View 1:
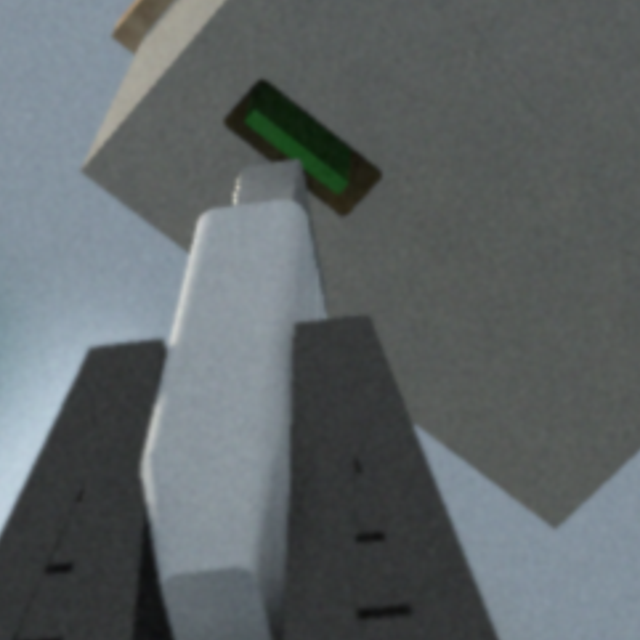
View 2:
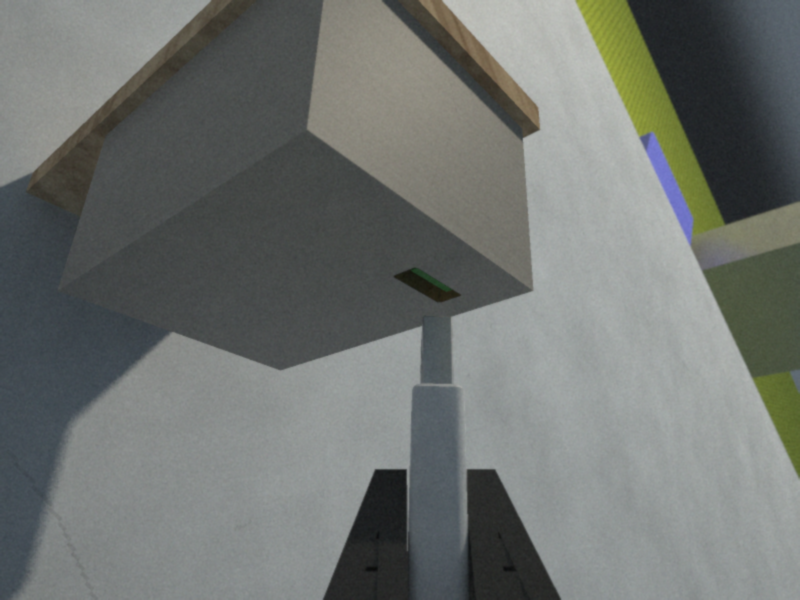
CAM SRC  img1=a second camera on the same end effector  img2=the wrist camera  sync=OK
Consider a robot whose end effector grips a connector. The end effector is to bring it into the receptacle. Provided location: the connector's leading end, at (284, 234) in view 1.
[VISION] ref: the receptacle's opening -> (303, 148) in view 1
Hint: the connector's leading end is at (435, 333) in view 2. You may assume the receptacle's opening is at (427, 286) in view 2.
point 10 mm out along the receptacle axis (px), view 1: (295, 199)
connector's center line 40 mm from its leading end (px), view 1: (237, 600)
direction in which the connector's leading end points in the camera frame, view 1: [0.03, -0.41, 0.91]
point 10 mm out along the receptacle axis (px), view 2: (427, 340)
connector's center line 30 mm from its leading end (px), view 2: (435, 533)
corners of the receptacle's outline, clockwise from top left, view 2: (391, 276), (415, 266), (462, 295), (438, 303)
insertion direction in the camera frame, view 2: [0.03, -0.89, 0.45]
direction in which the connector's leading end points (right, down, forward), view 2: [0.03, -0.87, 0.50]
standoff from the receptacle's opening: 9.8 mm
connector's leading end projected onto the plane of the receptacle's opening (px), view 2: (436, 278)
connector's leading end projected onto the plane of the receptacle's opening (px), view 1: (293, 182)

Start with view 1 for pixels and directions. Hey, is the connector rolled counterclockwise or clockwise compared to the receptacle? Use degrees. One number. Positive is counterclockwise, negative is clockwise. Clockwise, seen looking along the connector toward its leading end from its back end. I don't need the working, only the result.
-40.8

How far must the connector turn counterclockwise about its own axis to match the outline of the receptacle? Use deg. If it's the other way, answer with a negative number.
40.8

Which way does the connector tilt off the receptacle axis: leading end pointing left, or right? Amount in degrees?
left, 0.9 deg

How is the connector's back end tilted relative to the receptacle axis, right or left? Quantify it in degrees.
right, 0.9 deg

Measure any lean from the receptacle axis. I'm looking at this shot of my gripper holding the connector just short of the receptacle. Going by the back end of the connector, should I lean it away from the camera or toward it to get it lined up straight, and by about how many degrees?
Toward the camera, 3.3°

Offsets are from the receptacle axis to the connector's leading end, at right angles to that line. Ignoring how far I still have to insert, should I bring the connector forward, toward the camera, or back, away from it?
I should bring it forward.

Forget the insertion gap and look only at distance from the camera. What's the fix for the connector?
Move it toward the camera.

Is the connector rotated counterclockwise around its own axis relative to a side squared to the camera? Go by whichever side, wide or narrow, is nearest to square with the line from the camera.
yes

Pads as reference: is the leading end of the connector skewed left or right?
left

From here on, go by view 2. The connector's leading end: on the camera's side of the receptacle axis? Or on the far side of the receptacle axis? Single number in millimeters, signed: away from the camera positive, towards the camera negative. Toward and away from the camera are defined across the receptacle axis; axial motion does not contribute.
-2.7

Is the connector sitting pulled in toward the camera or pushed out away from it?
Pulled in toward the camera, 2.7 mm.
